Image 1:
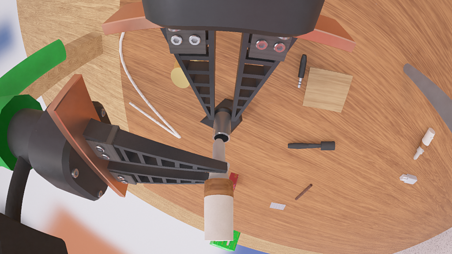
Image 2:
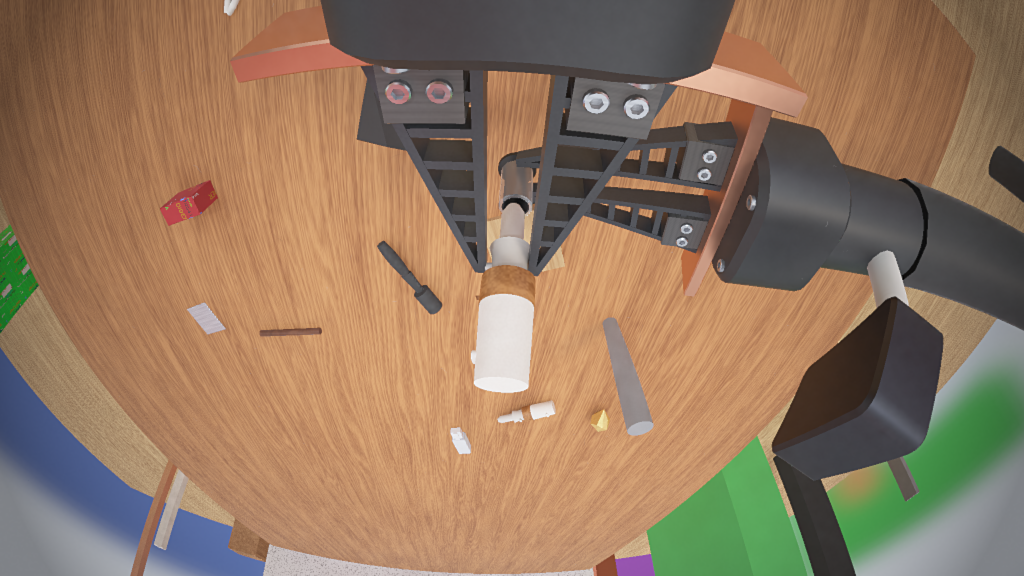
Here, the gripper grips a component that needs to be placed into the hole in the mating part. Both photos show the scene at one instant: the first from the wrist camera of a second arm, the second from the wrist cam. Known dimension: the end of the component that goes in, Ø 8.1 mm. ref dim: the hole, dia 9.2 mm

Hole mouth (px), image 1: (221, 138)
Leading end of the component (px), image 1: (218, 140)
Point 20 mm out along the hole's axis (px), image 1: (219, 164)
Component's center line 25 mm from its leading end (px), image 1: (218, 174)
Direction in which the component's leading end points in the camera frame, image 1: [-0.02, -0.78, 0.62]
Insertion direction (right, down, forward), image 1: [0.04, -0.77, 0.64]
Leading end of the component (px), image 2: (513, 207)
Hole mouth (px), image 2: (515, 207)
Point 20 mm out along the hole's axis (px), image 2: (513, 250)
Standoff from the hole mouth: 1.5 mm
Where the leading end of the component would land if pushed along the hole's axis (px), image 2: (514, 204)
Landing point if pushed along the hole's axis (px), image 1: (219, 138)
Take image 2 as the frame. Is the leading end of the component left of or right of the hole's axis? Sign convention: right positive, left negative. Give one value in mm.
-0.5
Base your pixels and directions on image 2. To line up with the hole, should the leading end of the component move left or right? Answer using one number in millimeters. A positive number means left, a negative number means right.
-0.5
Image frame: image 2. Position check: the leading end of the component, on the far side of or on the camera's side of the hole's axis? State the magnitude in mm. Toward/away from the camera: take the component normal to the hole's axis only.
Camera's side, 1.5 mm
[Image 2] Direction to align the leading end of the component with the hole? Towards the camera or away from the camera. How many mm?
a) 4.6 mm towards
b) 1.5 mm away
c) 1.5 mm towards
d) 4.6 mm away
b
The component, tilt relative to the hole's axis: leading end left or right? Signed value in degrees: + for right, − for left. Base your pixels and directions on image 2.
1
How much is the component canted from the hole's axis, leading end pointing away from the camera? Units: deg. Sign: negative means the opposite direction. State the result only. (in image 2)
-3
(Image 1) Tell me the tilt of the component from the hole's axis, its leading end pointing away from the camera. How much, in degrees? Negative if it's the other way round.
-1
